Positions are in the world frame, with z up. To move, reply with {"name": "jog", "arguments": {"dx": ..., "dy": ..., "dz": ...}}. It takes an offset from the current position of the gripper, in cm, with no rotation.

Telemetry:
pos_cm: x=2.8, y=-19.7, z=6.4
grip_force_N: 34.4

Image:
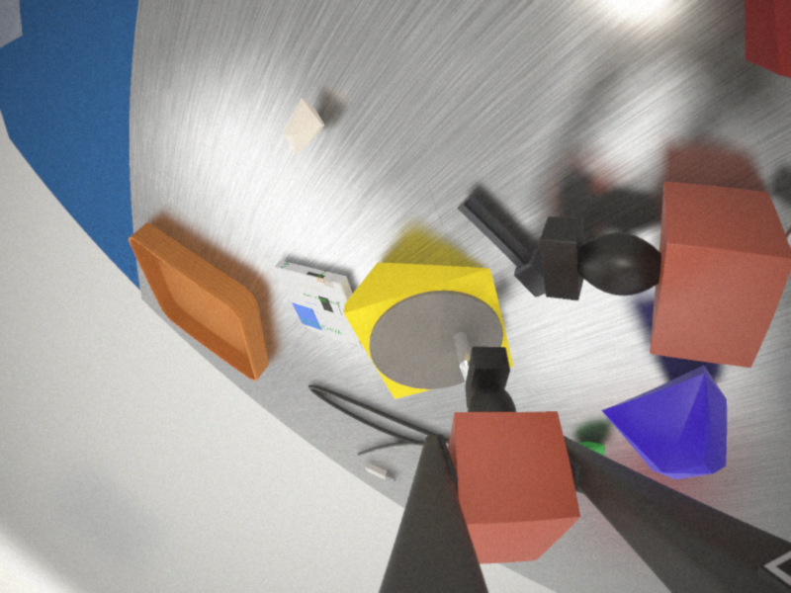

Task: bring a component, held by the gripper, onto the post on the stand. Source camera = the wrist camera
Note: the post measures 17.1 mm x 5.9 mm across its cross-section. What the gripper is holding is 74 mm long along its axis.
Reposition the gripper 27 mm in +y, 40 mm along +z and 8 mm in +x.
{"name": "jog", "arguments": {"dx": 0.8, "dy": 2.7, "dz": 4.0}}
